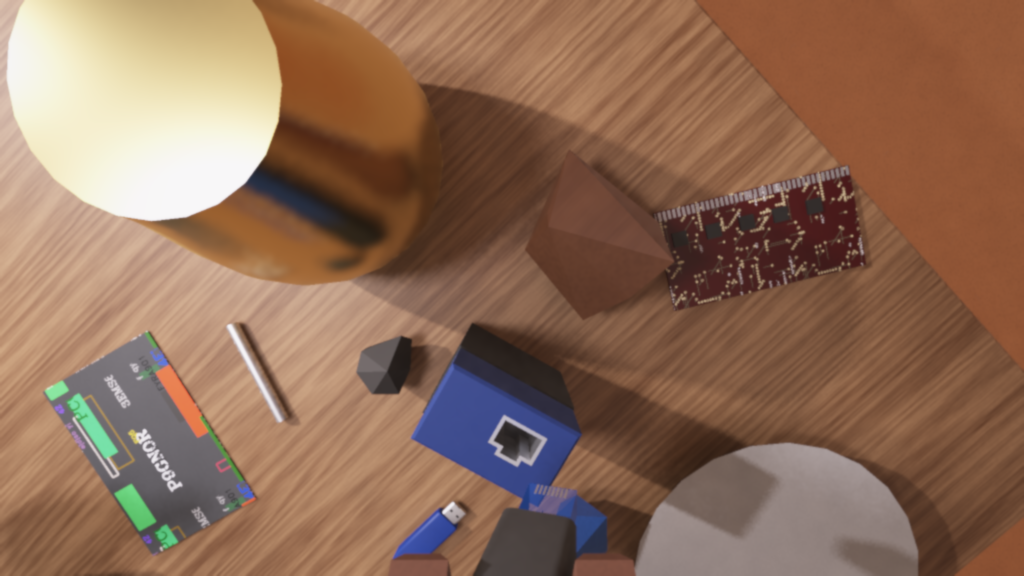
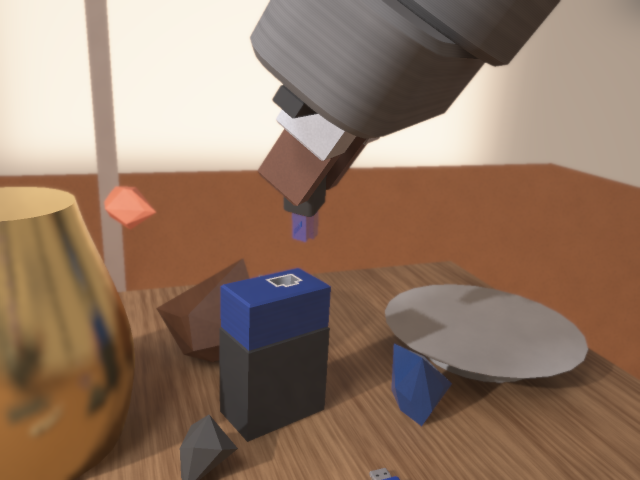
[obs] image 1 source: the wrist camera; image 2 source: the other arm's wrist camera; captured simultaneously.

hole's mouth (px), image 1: (517, 440)
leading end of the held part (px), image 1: (553, 498)
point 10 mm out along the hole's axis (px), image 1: (518, 456)
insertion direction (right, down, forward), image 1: [0.00, -0.09, 1.00]
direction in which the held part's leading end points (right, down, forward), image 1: [0.28, -0.17, 0.94]
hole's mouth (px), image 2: (284, 280)
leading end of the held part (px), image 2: (304, 233)
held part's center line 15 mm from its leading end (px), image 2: (304, 205)
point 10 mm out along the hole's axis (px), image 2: (285, 259)
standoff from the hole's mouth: 20.9 mm
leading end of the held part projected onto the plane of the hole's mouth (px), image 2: (302, 276)
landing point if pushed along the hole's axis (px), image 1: (546, 458)

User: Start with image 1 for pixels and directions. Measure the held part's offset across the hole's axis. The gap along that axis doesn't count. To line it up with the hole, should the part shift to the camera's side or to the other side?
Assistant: the camera's side

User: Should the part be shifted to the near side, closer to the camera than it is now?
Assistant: Yes

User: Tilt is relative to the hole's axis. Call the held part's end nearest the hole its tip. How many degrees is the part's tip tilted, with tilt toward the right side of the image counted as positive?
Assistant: 17°

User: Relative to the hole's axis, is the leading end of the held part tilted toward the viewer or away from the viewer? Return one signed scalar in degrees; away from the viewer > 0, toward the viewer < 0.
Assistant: -3

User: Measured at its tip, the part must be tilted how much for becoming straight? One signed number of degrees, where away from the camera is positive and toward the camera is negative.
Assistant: +3°

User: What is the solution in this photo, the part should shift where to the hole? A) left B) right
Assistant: A

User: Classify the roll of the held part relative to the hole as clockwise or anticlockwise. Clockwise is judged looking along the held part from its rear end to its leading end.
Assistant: anticlockwise

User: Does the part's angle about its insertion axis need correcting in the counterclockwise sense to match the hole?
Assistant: No.
